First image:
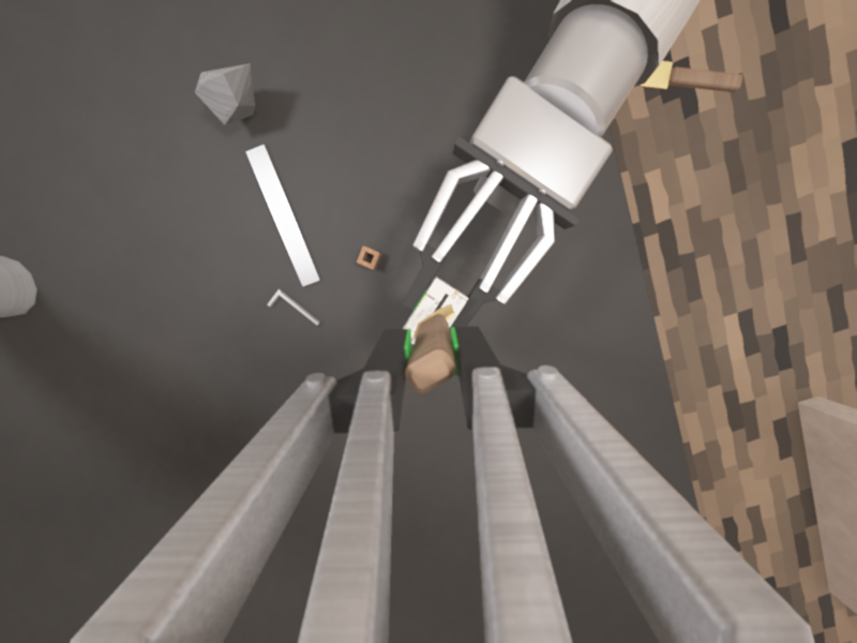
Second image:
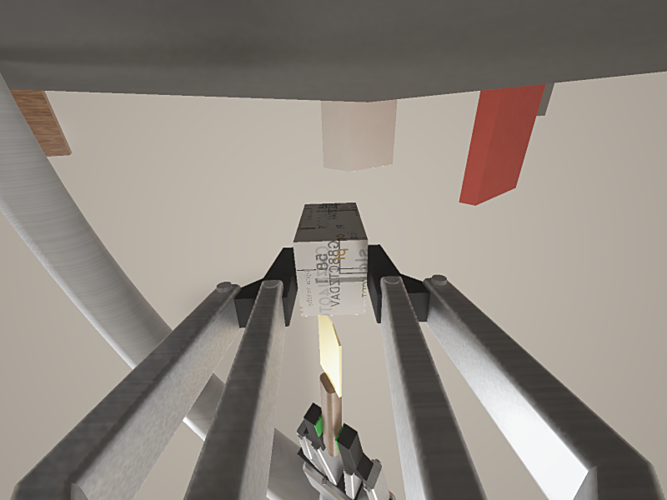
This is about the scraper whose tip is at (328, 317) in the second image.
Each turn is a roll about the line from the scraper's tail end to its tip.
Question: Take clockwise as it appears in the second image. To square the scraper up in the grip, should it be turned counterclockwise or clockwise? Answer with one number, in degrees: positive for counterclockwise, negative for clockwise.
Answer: 29
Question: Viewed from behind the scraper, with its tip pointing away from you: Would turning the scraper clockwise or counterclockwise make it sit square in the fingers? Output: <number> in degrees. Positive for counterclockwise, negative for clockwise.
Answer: -29
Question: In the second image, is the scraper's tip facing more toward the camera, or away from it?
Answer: toward
